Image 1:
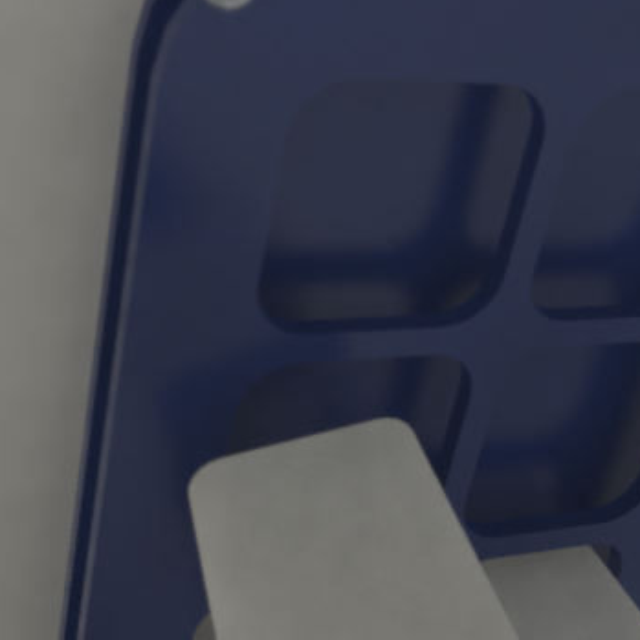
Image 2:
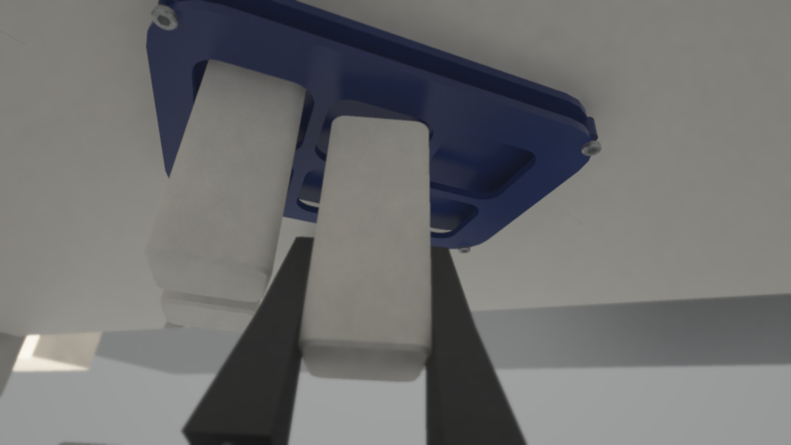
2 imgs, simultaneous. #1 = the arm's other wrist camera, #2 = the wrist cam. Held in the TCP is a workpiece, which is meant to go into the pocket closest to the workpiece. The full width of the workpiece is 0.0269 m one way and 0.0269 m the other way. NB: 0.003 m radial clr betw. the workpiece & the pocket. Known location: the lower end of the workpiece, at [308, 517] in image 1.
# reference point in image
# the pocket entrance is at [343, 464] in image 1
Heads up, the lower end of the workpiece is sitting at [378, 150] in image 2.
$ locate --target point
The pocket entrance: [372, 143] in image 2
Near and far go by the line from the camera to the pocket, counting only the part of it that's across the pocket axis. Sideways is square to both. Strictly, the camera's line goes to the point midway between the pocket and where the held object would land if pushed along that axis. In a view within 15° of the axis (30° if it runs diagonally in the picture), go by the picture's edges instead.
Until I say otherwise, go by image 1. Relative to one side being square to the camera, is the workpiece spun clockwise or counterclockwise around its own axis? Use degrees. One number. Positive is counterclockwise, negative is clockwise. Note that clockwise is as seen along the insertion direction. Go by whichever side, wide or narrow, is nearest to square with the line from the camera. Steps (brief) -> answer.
Across its tip, its midline runs from [206, 544] to [406, 491]
Square to the camera, that would run from [209, 555] to [405, 480]
So it's rolled about 9° clockwise
Final answer: -9
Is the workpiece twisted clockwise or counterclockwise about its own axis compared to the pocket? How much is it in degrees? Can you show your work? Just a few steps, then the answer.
Across its tip, its midline runs from [206, 544] to [406, 491]
Matched to the pocket, that would run from [206, 522] to [404, 513]
So it's rolled about 16° counterclockwise
Final answer: Counterclockwise, 16°
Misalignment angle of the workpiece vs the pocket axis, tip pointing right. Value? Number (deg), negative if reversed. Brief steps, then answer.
Tip at [308, 517]
10 mm back along its center line: [331, 585]
If it were straight, that would be at [339, 582]
The difference has a component of 7.9 px left
At about 9.08 px/mm, that's 7.9 / 9.08 = 0.9 mm
Its rear end leans asin(0.9 / 10) = 5° that way, so its tip points right
Final answer: 5
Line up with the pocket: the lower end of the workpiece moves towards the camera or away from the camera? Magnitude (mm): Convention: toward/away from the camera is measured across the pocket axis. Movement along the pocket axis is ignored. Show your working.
Image 1: tip at [308, 517], pocket at [343, 464]
Image 2: tip at [378, 150], pocket at [372, 143]
Let g be the gap along the axis, d the offset away from image 1's camera, and s the offset to the right in image 1
s ≈ -6.8 mm
In image 1 it looks 3.2 mm out along the axis: 0.74 g + 0.67 d + 0.02 s = 3.2
In image 2 it looks 2.2 mm across the axis (right is positive): -0.96 d + 0.28 s = 2.2
Solving: g = 8.4 mm, d = -4.3 mm
Final answer: Away, 4.3 mm
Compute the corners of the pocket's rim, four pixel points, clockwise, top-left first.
[242, 366], [483, 351], [427, 547], [203, 577]
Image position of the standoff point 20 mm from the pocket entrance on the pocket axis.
[409, 586]
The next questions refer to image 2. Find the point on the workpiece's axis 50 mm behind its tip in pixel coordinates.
[368, 310]
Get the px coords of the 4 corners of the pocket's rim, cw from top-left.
[333, 93], [441, 125], [401, 181], [310, 158]
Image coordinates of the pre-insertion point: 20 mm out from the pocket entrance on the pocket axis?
[367, 196]
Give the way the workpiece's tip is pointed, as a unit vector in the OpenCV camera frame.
[0.03, -0.84, 0.55]
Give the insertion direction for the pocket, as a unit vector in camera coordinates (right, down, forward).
[0.04, -0.88, 0.47]
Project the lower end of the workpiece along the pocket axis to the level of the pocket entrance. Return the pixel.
[380, 127]
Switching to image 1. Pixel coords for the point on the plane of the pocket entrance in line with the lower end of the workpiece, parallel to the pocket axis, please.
[285, 469]
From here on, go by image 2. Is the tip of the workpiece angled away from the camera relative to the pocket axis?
Yes
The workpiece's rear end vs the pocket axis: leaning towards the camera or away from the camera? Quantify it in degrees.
Towards, 5°
